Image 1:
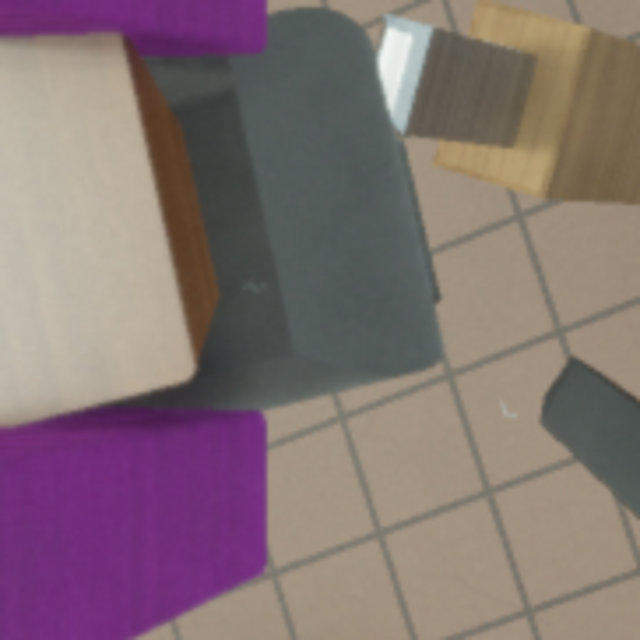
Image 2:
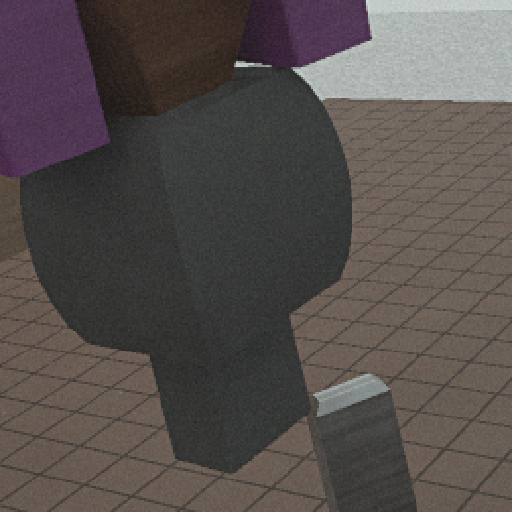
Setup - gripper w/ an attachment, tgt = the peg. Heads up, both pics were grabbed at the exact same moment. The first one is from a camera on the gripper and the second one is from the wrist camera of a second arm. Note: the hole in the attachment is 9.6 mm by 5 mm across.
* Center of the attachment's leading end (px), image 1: [375, 234]
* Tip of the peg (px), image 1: [389, 73]
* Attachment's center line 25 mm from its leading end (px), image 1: [226, 233]
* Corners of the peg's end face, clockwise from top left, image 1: [388, 28], [412, 35], [390, 118], [366, 111]
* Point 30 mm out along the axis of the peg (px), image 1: [207, 37]
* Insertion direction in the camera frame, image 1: [0.30, 0.00, 0.95]
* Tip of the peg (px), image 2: [344, 387]
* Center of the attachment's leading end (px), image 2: [244, 435]
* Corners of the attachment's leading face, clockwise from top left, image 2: [172, 460], [255, 398], [315, 410], [232, 476]
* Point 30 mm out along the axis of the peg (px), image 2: [285, 130]
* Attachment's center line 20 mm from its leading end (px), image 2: [201, 260]
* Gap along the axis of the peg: 0.2 mm
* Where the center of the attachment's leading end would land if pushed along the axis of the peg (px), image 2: [245, 436]
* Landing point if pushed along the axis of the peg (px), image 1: [376, 234]

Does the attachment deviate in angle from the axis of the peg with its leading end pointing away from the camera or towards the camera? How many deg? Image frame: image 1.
0°

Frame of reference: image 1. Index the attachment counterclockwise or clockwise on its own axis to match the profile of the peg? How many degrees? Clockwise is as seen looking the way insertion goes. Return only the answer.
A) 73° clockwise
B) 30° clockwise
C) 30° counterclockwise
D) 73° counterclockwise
B

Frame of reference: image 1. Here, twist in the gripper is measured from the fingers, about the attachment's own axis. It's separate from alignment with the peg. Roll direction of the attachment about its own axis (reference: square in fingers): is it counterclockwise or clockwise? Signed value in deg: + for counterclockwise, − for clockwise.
14

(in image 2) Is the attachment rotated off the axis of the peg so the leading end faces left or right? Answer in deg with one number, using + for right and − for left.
0
